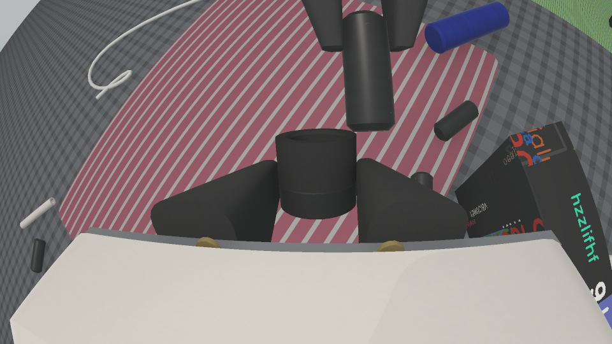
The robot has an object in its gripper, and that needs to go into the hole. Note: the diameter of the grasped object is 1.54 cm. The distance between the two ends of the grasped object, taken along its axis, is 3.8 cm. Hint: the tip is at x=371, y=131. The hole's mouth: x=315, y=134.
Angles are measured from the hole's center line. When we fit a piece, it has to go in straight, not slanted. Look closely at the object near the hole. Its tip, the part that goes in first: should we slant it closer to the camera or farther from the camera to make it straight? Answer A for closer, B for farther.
B
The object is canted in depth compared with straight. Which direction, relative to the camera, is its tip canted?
Toward the camera
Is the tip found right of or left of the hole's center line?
Right
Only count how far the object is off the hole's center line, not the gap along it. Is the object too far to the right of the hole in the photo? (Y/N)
Y
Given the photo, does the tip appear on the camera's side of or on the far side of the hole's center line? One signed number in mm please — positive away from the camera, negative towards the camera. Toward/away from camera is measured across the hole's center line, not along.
-2.3
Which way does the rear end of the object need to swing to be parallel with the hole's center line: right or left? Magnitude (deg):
Right, 1 degree
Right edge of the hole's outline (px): x=342, y=134
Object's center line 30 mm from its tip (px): x=364, y=39
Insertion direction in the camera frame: [0.05, 0.95, 0.29]
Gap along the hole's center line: 1.3 mm
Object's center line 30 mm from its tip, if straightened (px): x=368, y=34
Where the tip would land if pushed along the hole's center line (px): x=371, y=135
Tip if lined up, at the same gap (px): x=315, y=130
